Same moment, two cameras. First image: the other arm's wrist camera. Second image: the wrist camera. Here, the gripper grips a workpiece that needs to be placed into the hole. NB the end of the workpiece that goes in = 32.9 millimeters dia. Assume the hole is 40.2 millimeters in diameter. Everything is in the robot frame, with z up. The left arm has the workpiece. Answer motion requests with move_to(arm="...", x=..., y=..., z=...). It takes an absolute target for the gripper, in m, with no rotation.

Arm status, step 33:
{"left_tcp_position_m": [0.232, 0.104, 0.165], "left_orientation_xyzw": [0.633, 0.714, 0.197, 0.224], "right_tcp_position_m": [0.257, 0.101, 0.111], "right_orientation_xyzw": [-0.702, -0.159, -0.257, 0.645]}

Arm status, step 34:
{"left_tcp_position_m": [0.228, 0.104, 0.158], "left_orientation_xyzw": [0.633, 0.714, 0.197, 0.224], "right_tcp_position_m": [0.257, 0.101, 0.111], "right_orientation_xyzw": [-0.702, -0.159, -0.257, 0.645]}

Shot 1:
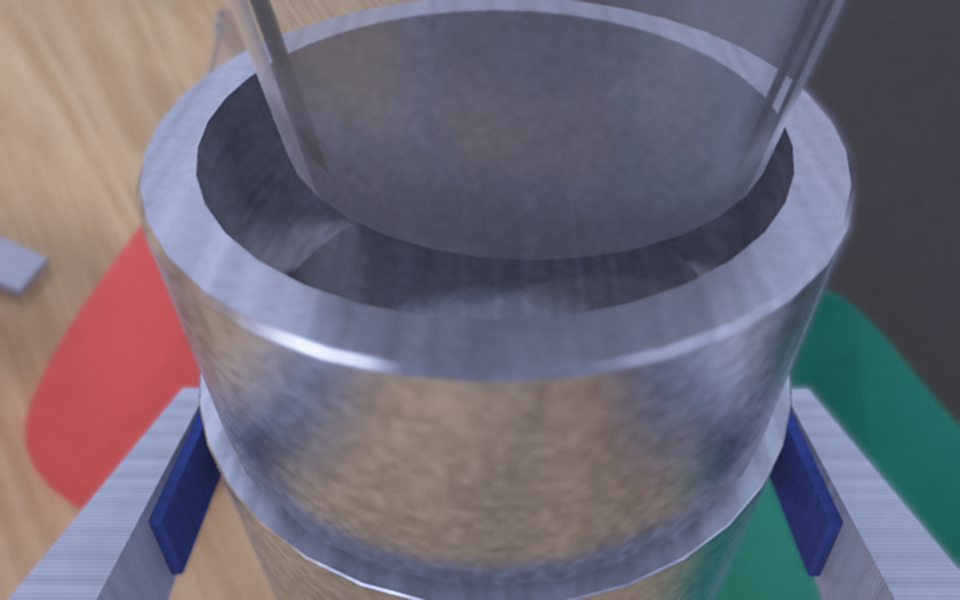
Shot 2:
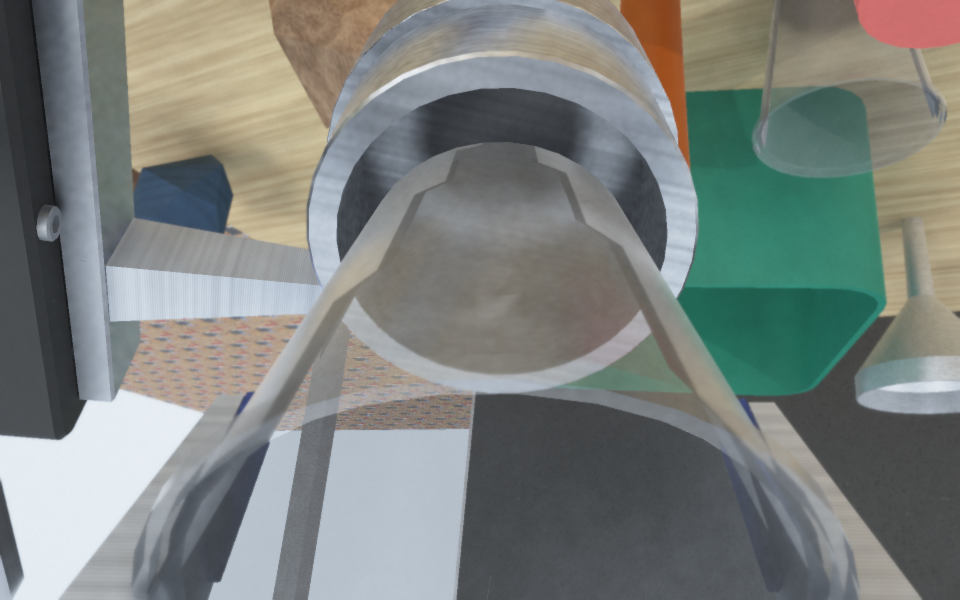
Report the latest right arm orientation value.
[-0.702, -0.159, -0.257, 0.645]
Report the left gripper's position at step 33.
[0.232, 0.104, 0.165]
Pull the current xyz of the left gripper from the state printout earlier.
[0.228, 0.104, 0.158]
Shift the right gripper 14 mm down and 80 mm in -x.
move_to(arm="right", x=0.177, y=0.101, z=0.097)
